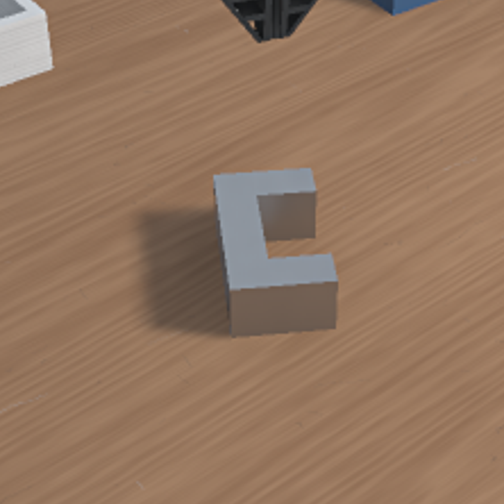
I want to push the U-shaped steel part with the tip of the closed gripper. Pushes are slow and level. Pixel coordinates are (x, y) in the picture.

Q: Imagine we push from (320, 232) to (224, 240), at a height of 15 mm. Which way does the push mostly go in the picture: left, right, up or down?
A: left

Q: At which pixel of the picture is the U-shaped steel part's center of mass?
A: (262, 250)

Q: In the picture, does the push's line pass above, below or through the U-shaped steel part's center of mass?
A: Above it

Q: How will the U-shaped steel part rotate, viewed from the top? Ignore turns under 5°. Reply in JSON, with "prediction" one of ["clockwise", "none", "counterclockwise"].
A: {"prediction": "counterclockwise"}
